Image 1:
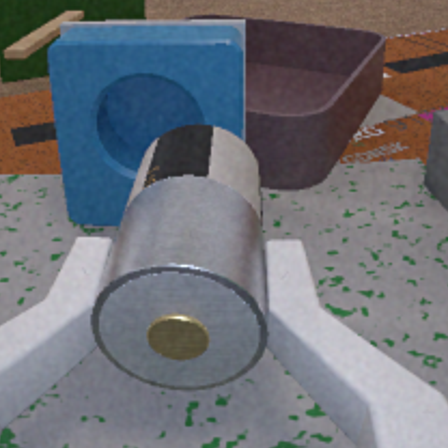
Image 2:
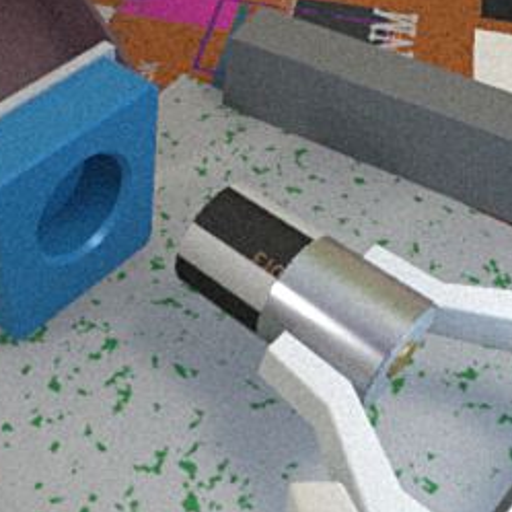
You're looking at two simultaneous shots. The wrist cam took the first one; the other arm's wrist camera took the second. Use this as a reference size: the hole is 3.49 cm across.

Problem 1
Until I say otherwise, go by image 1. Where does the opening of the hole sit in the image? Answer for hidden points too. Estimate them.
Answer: [146, 129]

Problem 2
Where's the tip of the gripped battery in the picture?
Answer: [199, 178]

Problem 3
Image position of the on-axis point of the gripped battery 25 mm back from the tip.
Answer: [192, 229]

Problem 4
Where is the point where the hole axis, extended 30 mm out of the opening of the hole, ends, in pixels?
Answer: [130, 172]

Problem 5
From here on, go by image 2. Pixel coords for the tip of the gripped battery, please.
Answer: [212, 232]

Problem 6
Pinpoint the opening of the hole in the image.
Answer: [85, 209]

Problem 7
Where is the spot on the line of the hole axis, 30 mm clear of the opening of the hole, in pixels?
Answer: [160, 264]

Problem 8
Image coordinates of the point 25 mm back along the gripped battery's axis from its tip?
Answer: [283, 279]

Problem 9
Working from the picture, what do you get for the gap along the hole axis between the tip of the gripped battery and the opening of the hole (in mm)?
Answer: 32.2

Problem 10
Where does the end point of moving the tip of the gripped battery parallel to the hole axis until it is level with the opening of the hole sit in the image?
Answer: [131, 177]

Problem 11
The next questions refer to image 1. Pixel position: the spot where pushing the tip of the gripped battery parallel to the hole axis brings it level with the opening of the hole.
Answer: [206, 131]

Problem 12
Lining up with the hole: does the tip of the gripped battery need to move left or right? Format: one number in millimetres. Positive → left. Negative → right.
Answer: +19.0

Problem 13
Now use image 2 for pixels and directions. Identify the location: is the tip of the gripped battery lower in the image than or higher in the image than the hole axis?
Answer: higher
